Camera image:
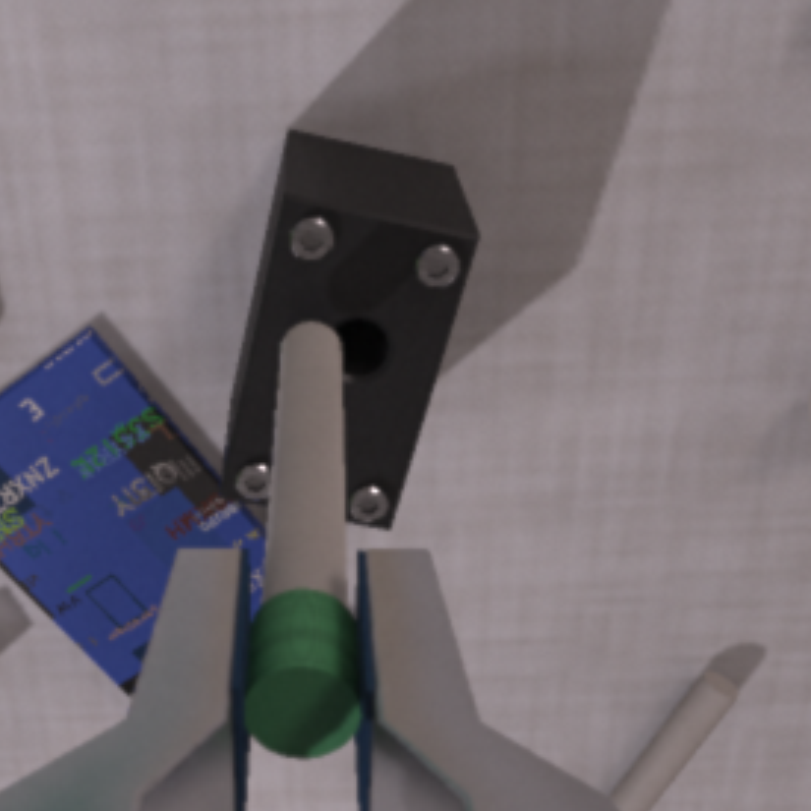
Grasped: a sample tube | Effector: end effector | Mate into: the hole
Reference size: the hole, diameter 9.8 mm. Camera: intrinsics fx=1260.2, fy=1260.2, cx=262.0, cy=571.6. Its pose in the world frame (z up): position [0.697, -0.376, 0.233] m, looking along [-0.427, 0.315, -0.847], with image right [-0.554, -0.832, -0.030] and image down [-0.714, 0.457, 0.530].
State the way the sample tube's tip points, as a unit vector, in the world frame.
[0.00, -0.01, -1.00]
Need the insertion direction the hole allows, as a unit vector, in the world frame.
[0.00, 0.00, -1.00]
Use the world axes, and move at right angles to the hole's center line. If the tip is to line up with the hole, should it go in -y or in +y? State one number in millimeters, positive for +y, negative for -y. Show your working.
Move right ≈ 7.4 mm, along [-0.49, -0.87, 0.00]
Move away from the camera ≈ 4.0 mm, along [-0.87, 0.49, 0.00]
y: 7.4 × -0.87 + 4.0 × 0.49 = -4.5 mm
Answer: -4.5
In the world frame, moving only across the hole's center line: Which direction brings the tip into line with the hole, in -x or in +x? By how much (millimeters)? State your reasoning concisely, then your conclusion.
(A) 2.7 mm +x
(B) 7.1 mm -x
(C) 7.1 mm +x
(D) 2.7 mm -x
Move right ≈ 7.4 mm, along [-0.49, -0.87, 0.00]
Move away from the camera ≈ 4.0 mm, along [-0.87, 0.49, 0.00]
x: 7.4 × -0.49 + 4.0 × -0.87 = -7.1 mm
Answer: B
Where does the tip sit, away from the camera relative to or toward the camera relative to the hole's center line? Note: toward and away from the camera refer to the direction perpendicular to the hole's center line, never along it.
toward
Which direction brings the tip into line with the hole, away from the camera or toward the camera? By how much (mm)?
away, 4.0 mm
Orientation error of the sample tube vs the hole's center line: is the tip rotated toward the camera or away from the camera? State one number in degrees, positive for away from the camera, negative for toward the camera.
0
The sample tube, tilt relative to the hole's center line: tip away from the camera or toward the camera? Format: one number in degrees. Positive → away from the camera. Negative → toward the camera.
0
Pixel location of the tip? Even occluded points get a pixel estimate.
(311, 348)
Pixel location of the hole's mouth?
(358, 350)
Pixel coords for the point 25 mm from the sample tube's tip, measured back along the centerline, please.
(309, 418)
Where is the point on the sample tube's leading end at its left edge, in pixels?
(284, 349)
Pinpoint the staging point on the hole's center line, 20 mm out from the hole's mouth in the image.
(363, 402)
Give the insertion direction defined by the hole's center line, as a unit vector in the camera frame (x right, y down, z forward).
[0.03, -0.53, 0.85]
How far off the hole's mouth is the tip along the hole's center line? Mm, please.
7.7 mm
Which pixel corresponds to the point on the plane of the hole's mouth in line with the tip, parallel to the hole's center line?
(311, 329)
